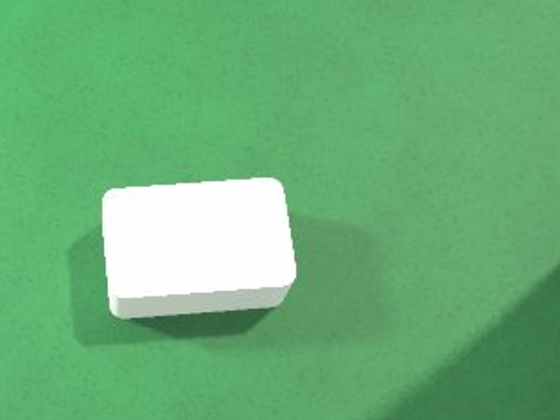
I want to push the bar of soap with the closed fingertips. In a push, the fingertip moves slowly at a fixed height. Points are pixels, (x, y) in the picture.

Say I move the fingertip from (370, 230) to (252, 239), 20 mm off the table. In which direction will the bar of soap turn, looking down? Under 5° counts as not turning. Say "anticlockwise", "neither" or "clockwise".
neither
